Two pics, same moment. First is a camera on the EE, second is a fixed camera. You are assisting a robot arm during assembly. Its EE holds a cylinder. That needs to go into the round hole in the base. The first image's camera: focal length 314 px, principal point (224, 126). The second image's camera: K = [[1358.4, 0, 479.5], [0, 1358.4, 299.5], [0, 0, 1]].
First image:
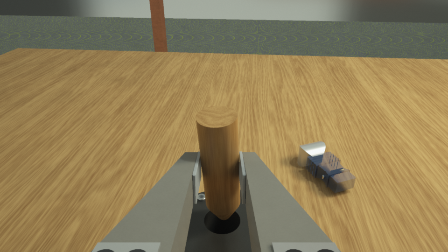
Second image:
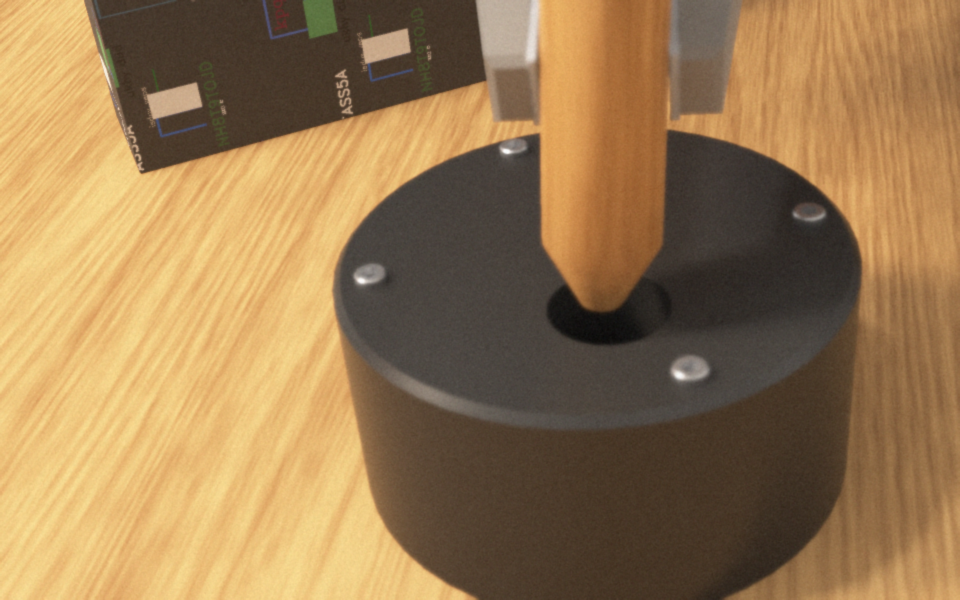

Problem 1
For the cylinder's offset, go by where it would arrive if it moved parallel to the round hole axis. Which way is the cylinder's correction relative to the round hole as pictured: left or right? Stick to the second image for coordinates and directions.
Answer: Right

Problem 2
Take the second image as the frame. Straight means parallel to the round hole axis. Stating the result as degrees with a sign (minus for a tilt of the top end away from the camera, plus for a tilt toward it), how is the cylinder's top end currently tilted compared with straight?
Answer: -4°

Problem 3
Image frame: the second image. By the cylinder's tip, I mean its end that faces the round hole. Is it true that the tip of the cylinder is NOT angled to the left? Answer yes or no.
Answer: no

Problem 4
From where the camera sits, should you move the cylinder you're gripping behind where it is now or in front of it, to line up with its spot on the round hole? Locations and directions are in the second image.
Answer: Behind
